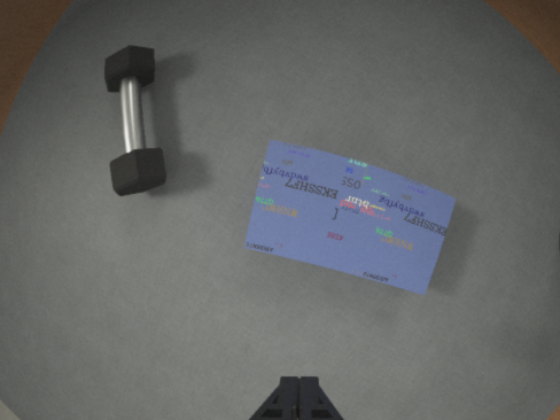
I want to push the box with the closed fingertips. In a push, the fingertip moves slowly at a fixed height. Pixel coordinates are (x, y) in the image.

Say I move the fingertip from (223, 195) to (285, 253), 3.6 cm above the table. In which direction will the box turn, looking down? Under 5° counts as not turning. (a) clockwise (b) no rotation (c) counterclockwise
c
